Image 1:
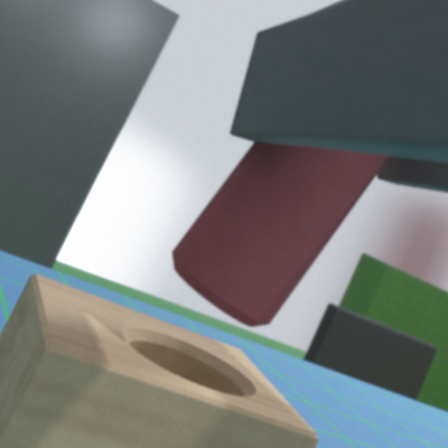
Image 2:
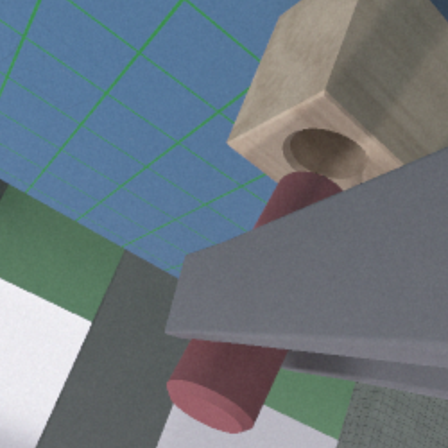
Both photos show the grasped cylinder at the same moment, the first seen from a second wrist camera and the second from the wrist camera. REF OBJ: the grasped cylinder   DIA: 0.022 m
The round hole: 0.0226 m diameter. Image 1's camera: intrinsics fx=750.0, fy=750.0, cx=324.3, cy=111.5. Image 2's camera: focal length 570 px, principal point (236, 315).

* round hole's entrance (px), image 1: (190, 360)
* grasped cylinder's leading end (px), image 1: (214, 296)
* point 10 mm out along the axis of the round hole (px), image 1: (214, 308)
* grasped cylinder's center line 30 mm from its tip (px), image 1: (312, 162)
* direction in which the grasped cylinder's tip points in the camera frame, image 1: [-0.59, 0.80, -0.13]
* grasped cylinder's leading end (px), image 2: (315, 196)
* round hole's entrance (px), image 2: (326, 159)
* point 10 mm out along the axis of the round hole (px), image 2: (315, 188)
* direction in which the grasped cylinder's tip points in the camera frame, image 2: [0.42, -0.80, 0.44]
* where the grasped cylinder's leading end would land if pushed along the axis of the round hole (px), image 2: (327, 161)
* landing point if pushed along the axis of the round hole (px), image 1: (185, 358)
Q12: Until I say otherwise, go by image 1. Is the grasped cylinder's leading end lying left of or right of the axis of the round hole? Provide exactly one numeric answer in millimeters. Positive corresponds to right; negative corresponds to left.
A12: -1.0
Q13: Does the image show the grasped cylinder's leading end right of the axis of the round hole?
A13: no
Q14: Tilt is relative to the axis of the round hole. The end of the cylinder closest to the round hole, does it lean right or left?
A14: It leans left.
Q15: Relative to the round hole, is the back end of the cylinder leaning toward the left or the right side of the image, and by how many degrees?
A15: Toward the right side, 11 degrees
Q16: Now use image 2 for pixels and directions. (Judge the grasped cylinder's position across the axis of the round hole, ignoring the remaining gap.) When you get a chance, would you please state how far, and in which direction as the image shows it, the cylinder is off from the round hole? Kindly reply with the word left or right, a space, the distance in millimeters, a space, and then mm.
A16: right 0.7 mm
